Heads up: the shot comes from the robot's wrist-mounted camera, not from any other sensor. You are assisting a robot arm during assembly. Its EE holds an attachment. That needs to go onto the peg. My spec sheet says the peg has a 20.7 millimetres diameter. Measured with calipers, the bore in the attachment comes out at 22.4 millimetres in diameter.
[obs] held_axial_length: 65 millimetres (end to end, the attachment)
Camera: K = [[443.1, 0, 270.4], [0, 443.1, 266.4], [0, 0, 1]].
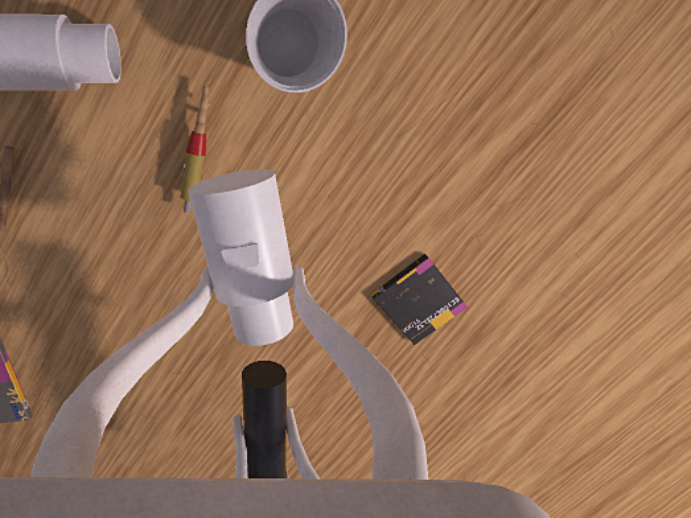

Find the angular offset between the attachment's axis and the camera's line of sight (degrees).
59°
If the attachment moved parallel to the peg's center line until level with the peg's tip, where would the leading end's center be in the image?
(264, 376)
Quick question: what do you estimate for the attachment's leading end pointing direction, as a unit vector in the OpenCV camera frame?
[0.18, 0.90, 0.39]
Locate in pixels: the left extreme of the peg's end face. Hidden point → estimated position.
(241, 374)
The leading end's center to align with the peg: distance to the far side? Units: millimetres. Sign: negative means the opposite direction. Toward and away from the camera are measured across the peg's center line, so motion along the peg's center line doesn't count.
+2
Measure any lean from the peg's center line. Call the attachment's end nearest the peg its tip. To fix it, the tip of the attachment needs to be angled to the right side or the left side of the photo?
It needs to be angled to the left side.
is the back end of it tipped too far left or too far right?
left
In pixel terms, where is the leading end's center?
(264, 328)
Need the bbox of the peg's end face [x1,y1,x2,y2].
[241, 360, 286, 388]
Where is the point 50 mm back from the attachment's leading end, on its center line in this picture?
(239, 219)
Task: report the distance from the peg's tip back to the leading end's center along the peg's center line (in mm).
25 mm
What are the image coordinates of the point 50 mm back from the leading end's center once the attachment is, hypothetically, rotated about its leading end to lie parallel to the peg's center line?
(262, 217)
